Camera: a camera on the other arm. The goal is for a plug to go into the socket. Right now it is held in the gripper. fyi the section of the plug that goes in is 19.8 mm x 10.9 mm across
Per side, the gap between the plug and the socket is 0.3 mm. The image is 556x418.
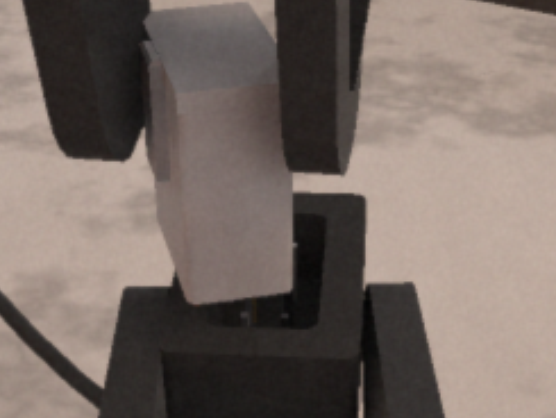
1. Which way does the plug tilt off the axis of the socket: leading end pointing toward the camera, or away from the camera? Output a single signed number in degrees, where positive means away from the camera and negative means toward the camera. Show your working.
If it were straight, the plug would be seen about 54° from end-on
It's seen about 60° from end-on
Its tail end leans 60 - 54 = 6° away from the camera, so its leading end points toward the camera
Final answer: -6

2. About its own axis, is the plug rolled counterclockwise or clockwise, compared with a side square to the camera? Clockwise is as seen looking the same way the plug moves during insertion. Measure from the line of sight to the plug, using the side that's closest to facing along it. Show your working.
Across its leading end, its midline runs from [171, 259] to [271, 246]
Square to the camera, that would run from [170, 254] to [273, 251]
So it's rolled about 11° counterclockwise
Final answer: Counterclockwise

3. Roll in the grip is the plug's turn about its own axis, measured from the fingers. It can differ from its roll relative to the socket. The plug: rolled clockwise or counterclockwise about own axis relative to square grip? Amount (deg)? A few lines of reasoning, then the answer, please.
Across its leading end, its midline runs from [171, 259] to [271, 246]
Square in the fingers, that would run from [171, 248] to [272, 257]
So it's rolled about 24° counterclockwise
Final answer: Counterclockwise, 24°

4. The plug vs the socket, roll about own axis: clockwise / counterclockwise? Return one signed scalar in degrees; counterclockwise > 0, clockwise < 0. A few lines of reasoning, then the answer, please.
Across its leading end, its midline runs from [171, 259] to [271, 246]
Matched to the socket, that would run from [170, 251] to [272, 254]
So it's rolled about 18° counterclockwise
Final answer: 18

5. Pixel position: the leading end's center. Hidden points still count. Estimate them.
[221, 252]

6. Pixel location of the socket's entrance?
[269, 267]

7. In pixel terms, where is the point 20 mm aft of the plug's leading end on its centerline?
[215, 72]

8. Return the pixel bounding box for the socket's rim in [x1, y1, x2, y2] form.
[204, 211, 327, 329]

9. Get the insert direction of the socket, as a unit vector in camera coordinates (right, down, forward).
[0.03, 0.73, 0.68]

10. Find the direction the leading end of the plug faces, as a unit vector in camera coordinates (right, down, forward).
[0.01, 0.80, 0.60]

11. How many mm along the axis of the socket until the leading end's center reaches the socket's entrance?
2.3 mm

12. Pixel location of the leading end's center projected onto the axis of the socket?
[268, 250]

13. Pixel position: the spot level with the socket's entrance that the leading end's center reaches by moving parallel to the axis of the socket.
[222, 270]
